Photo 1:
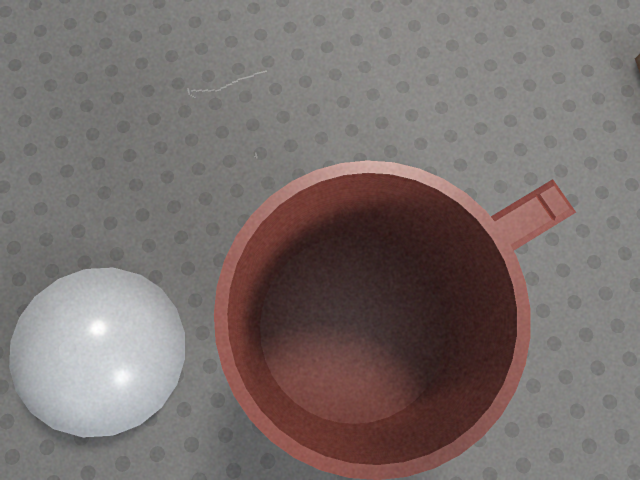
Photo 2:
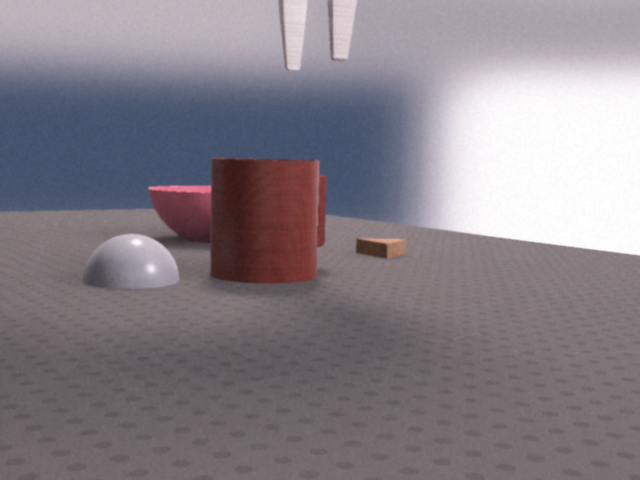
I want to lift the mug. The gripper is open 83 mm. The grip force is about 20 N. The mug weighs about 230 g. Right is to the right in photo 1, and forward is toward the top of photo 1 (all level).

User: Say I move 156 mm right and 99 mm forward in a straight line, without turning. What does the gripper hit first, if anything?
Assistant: Nothing
